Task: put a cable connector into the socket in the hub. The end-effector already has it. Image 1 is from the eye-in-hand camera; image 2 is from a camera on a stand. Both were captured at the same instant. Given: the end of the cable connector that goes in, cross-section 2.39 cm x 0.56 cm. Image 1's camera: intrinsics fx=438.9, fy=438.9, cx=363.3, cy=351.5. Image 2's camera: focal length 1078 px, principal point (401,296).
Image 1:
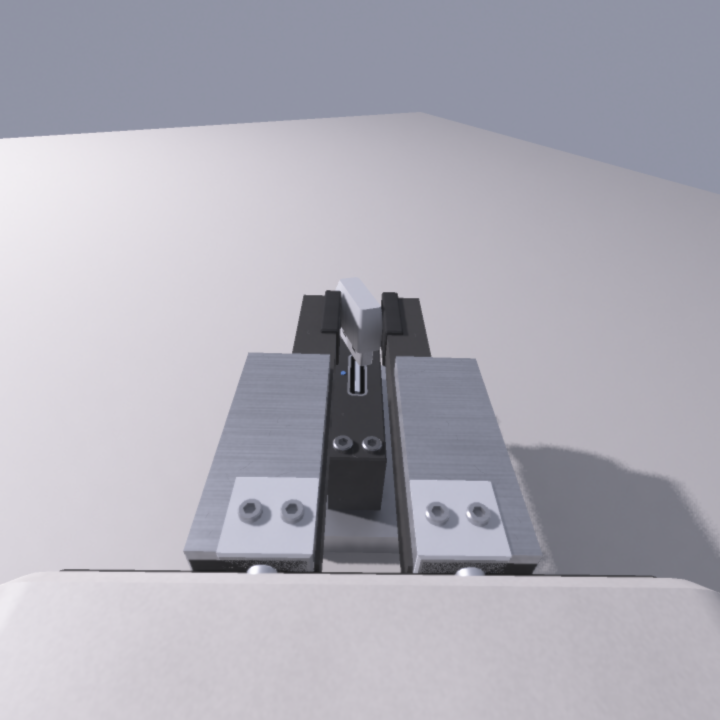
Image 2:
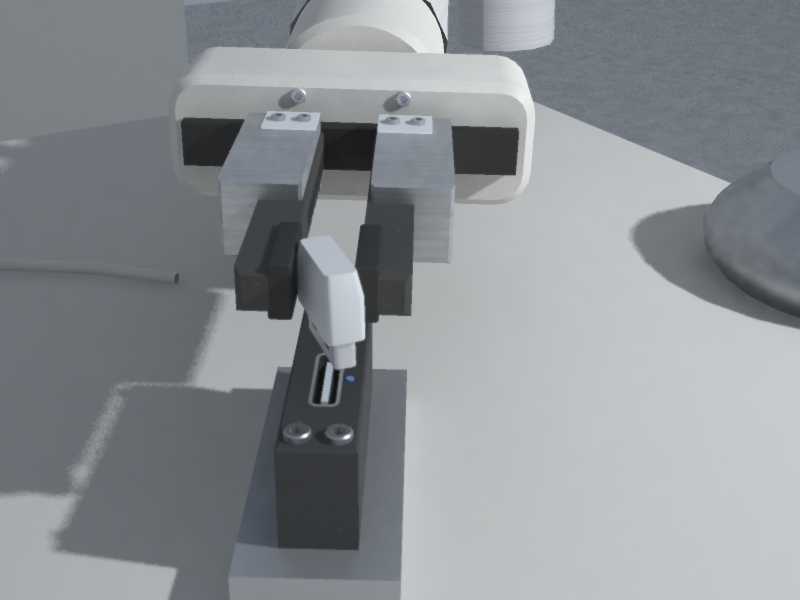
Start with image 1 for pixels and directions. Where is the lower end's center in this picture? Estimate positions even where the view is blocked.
(354,347)
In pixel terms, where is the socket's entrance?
(357,373)
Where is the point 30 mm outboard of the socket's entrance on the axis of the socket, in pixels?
(360,311)
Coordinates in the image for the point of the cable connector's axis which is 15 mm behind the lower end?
(357,315)
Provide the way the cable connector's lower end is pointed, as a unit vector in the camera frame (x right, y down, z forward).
[-0.08, 0.79, 0.61]
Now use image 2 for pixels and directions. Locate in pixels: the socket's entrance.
(327,378)
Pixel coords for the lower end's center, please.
(331,346)
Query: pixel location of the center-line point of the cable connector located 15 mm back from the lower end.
(329,292)
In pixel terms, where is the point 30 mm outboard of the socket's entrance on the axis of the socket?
(325,274)
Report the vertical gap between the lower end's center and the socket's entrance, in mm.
11.4
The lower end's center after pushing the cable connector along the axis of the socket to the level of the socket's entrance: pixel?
(332,384)
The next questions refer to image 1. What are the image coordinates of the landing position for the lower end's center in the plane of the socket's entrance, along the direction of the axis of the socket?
(353,369)
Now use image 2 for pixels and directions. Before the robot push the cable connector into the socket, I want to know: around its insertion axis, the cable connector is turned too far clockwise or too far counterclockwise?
Too far counterclockwise
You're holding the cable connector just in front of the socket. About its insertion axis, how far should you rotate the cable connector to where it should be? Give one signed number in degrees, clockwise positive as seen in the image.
+21°
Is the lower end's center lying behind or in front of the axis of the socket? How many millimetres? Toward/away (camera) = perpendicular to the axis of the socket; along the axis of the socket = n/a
2.9 mm in front
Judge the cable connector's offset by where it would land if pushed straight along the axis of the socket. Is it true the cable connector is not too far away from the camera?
Yes
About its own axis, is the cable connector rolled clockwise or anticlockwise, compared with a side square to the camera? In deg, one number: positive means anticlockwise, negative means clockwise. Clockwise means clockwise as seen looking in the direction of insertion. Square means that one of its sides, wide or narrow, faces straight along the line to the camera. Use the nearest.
16
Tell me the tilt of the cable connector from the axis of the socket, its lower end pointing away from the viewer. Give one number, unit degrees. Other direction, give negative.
0
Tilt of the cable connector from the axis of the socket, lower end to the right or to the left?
Right
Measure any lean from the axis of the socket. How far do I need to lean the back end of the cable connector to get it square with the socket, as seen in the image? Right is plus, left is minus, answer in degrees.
2°
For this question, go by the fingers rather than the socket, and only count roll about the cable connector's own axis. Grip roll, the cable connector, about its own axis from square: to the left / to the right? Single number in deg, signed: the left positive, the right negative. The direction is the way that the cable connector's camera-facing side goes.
-21
